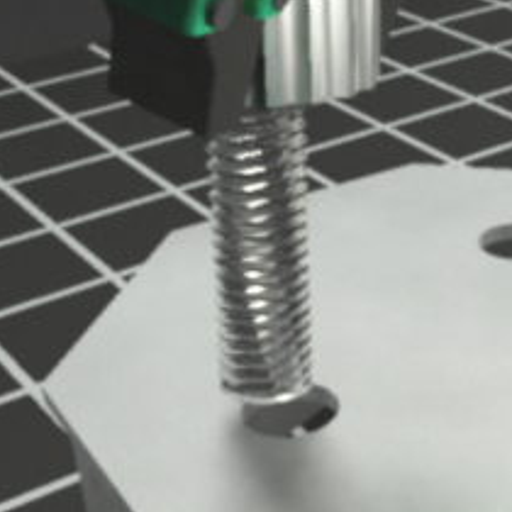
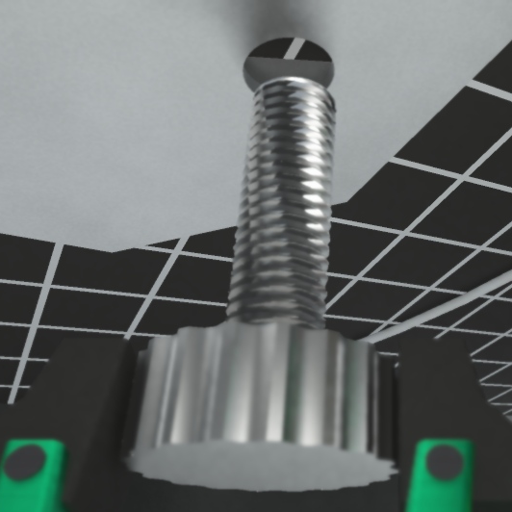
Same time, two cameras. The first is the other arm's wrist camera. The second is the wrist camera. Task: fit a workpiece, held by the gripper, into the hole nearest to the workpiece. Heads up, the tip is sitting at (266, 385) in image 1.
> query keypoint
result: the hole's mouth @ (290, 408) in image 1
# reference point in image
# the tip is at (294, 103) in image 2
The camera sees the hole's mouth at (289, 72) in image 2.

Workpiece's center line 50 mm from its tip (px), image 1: (254, 92)
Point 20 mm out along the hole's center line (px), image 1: (279, 306)
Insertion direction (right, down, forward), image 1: [0.02, 0.85, 0.53]
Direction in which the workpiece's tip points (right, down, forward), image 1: [-0.02, 0.91, 0.41]
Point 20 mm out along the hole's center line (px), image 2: (297, 158)
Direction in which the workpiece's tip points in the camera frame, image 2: [0.00, -0.88, 0.47]
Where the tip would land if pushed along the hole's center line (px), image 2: (293, 87)
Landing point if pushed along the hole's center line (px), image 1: (268, 405)
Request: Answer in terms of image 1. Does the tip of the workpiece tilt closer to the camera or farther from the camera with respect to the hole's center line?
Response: Closer
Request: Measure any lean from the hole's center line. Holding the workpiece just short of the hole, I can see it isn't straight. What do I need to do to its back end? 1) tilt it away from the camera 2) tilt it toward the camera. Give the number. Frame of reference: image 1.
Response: 2
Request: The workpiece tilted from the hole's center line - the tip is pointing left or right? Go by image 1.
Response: Left
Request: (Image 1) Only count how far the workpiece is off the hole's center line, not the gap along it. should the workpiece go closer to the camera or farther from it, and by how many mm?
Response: closer to the camera, 1.9 mm
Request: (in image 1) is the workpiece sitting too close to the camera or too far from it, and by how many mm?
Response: too far from the camera, 1.9 mm
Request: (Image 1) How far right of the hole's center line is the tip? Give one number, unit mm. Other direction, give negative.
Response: -3.6
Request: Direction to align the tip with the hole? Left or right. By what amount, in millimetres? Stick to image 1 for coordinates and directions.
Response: Right, 3.6 mm
